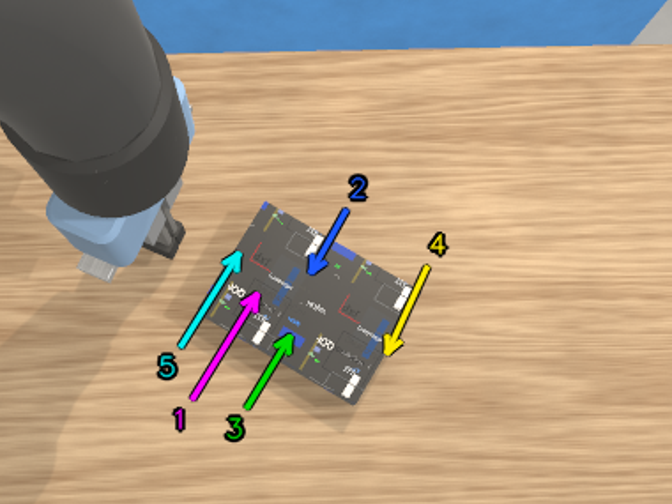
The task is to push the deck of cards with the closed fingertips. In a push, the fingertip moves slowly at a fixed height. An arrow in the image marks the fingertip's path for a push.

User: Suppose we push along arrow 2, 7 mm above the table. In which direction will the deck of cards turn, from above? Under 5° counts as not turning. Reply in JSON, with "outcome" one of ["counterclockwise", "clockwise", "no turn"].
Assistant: {"outcome": "counterclockwise"}
